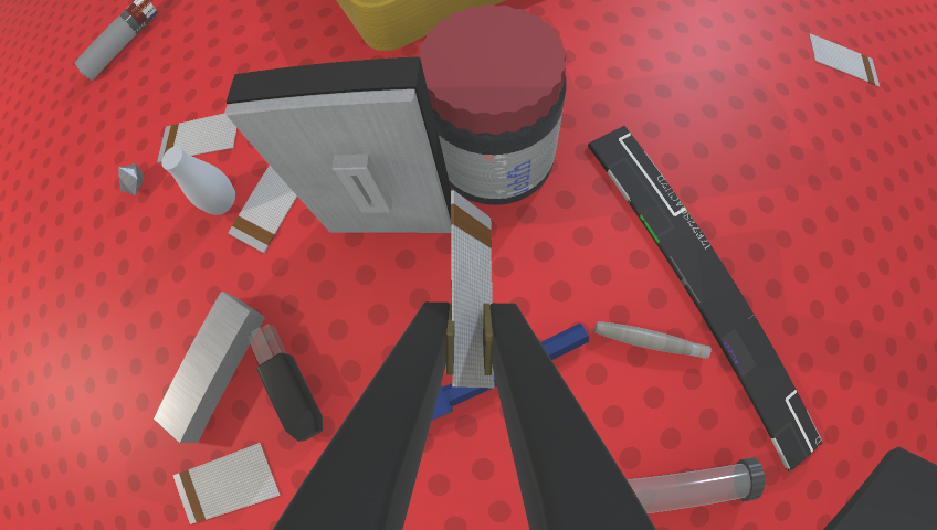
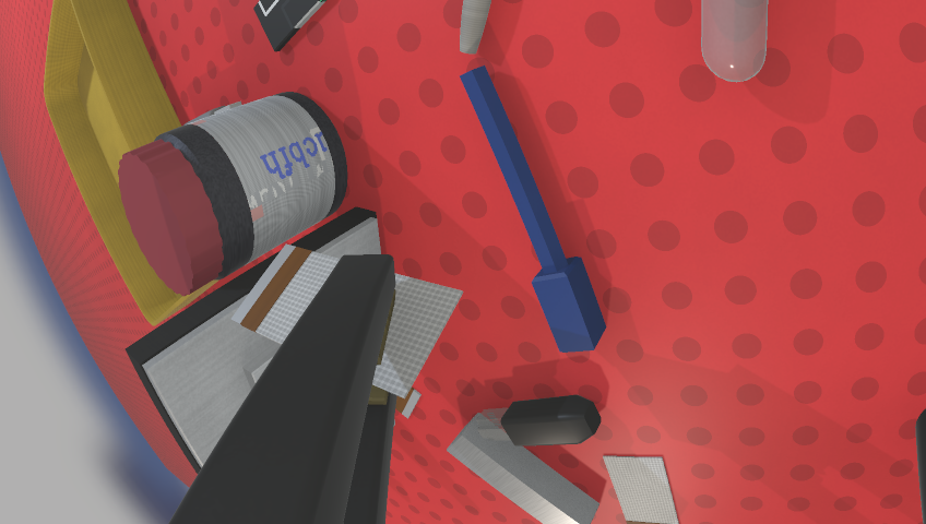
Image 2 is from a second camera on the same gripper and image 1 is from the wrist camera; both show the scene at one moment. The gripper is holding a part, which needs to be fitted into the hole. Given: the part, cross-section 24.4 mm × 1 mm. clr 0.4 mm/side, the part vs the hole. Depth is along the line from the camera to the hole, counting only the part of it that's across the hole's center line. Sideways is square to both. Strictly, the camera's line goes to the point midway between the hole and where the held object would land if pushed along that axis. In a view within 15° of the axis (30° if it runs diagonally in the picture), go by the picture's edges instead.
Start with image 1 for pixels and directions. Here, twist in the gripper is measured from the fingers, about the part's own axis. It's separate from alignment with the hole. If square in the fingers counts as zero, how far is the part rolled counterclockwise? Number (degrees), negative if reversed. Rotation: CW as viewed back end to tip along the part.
27

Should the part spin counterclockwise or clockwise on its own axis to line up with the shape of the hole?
Clockwise

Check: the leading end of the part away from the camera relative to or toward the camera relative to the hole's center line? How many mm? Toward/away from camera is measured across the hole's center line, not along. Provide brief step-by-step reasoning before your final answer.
Image 1: tip at (472, 205), hole at (363, 192)
Image 2: tip at (259, 281), hole at (297, 355)
Let g be the gap along the axis, d the offset away from image 1's camera, and s the offset to the right in image 1
s ≈ 34.3 mm
In image 1 it looks -0.5 mm out along the axis: 0.91 g + 0.41 d - 0.05 s = -0.5
In image 2 it looks -11.5 mm across the axis (down is positive): -0.7 d - 0.71 s = -11.5
Solving: g = 9.6 mm, d = -18.4 mm
Answer: Toward, 18.4 mm

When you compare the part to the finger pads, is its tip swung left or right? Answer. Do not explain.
Left

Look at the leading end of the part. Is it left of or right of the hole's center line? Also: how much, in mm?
Right, 34.3 mm

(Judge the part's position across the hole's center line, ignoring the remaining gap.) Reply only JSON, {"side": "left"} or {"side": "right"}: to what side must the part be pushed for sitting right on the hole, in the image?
{"side": "left"}

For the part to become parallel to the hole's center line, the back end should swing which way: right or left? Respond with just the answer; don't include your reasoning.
Left

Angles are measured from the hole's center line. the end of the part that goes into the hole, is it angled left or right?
left

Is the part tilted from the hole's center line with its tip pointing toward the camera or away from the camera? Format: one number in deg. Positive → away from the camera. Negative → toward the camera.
-1

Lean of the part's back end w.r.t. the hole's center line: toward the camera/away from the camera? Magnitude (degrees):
Away, 1°
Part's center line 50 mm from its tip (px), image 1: (474, 377)
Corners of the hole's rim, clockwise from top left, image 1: (350, 175), (355, 175), (375, 207), (370, 208)
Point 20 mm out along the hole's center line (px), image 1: (356, 249)
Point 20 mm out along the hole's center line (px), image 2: (342, 380)
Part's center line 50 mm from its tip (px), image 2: (422, 338)
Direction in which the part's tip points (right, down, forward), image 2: [-0.87, -0.19, 0.46]
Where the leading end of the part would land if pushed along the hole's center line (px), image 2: (239, 271)
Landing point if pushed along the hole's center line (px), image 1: (473, 177)
